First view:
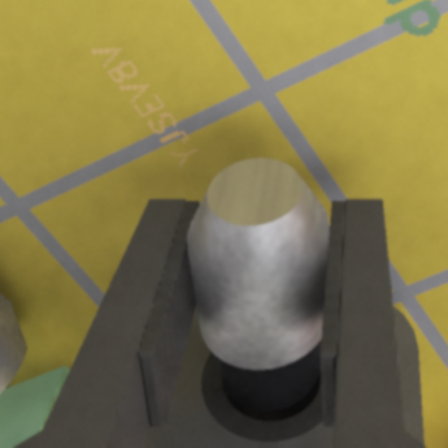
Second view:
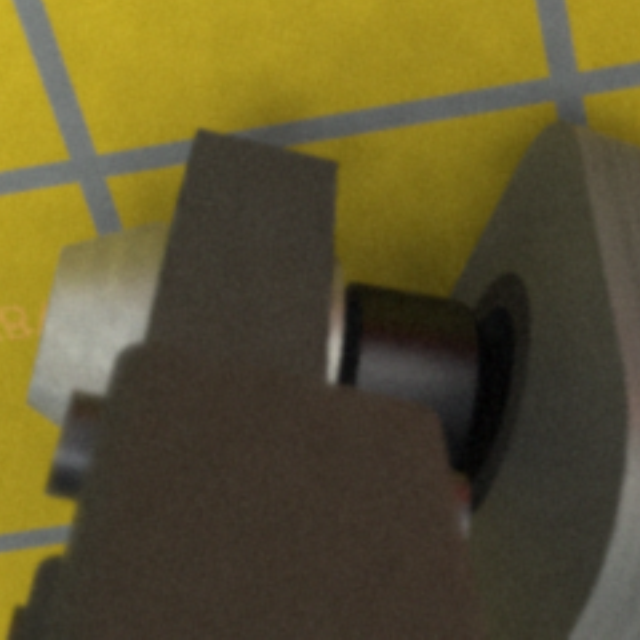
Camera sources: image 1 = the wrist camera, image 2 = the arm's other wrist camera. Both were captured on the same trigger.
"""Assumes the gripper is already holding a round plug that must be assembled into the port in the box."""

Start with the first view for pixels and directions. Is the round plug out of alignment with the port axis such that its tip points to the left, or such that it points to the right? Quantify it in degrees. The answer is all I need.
right, 5.4°

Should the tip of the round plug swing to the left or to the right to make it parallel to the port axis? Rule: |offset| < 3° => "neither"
left

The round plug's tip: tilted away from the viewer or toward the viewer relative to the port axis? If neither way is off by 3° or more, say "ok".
away
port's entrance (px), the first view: x=272, y=376
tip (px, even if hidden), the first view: x=272, y=373
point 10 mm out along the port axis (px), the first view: x=275, y=326
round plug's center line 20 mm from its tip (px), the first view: x=263, y=279
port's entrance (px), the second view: x=481, y=393
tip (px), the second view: x=473, y=391
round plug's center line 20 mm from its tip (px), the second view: x=242, y=355
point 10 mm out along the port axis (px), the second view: x=371, y=359
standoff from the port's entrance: 0.7 mm
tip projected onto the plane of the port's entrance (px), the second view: x=481, y=394
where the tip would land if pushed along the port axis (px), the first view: x=272, y=377
